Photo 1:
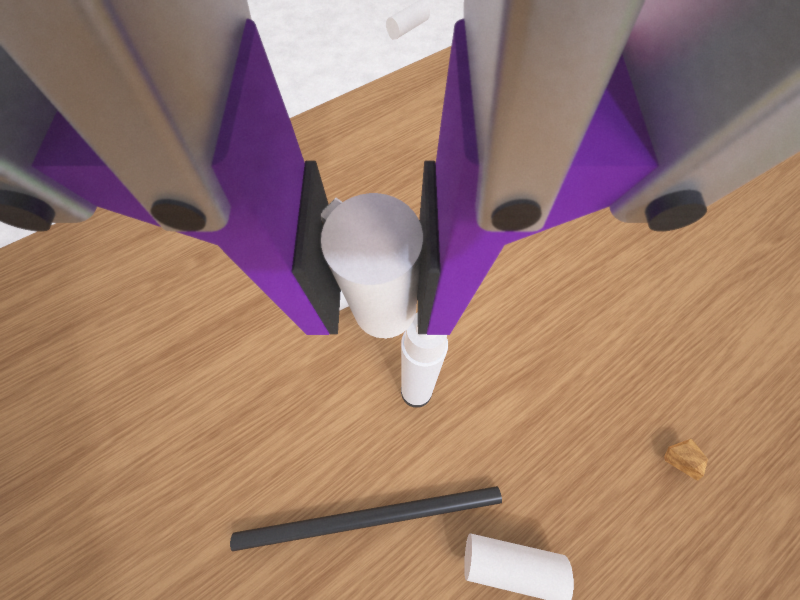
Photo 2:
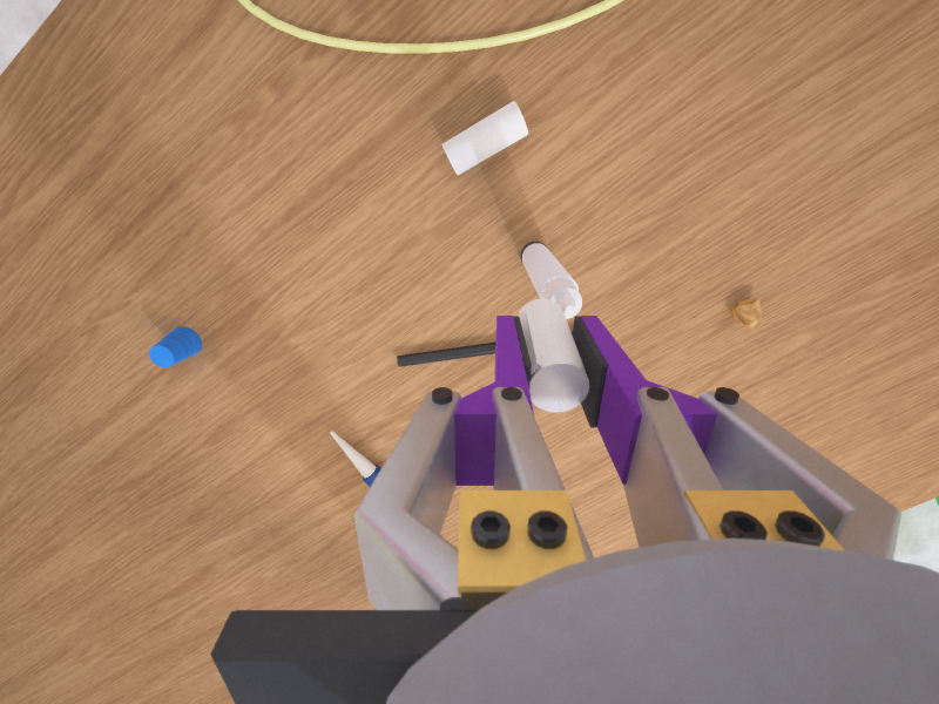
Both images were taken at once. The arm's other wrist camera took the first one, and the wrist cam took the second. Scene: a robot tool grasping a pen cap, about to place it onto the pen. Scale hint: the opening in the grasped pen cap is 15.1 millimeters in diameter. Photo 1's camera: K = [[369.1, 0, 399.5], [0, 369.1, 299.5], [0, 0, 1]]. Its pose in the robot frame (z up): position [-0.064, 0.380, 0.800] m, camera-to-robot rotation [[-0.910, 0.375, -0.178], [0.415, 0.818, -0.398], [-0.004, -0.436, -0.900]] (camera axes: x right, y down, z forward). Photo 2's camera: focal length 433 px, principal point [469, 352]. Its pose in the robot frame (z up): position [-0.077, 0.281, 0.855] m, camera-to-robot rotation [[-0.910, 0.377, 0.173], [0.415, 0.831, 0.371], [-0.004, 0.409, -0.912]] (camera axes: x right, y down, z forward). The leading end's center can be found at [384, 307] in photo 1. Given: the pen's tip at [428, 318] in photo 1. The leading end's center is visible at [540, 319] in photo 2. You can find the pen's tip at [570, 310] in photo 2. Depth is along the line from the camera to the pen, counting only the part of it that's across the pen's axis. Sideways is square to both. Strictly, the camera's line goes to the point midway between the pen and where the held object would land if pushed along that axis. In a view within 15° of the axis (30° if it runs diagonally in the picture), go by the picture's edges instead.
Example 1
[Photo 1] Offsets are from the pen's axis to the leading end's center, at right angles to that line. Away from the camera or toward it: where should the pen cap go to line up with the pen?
Away from it
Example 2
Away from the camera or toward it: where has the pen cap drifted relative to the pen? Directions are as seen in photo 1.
Toward it
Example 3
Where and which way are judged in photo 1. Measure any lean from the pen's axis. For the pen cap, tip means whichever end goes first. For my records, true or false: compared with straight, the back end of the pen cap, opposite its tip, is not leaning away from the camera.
True
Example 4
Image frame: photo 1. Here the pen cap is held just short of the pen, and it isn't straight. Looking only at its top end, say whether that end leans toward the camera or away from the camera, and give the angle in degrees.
Toward the camera, 8°
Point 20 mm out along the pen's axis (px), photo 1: [434, 286]
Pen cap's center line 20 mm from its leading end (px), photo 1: [380, 282]
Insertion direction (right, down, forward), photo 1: [0.00, 0.44, 0.90]
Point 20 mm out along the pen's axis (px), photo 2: [583, 330]
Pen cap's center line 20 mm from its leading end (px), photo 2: [548, 348]
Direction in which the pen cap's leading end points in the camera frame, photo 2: [0.01, -0.53, 0.85]
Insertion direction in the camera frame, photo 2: [0.00, -0.41, 0.91]
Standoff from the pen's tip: 8.5 mm
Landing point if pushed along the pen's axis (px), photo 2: [537, 312]
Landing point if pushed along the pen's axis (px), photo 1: [386, 319]
